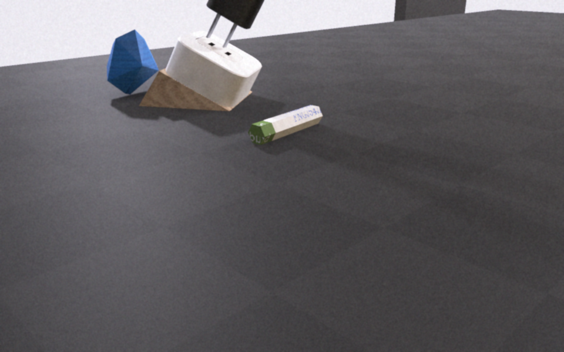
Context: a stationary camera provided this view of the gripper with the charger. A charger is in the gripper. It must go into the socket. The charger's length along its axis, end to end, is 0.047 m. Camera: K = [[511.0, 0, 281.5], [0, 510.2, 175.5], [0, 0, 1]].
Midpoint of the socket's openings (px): x=219, y=48
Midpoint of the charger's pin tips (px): x=215, y=42
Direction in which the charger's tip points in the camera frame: [-0.48, 0.80, 0.35]
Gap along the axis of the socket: 2 mm
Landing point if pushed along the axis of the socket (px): x=214, y=45
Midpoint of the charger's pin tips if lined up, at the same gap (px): x=220, y=46
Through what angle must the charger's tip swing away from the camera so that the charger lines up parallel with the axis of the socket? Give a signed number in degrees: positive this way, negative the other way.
4
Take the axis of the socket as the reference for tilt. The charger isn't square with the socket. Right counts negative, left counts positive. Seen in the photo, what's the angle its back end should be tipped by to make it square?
2°
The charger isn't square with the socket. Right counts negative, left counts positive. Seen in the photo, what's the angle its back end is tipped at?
-2°
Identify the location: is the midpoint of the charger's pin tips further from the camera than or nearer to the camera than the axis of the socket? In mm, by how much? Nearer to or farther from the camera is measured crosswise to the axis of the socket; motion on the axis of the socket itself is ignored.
Hard to tell from this view: probably between 5 mm nearer and 5 mm further. I'd look again from closer, or from another side.
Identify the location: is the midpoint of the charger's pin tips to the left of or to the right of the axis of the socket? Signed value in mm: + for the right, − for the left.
-4
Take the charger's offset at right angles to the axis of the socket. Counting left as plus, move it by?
-4 mm
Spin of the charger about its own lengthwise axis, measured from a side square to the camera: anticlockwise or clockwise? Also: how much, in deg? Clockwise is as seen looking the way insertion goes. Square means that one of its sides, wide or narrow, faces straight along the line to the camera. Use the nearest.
12° clockwise
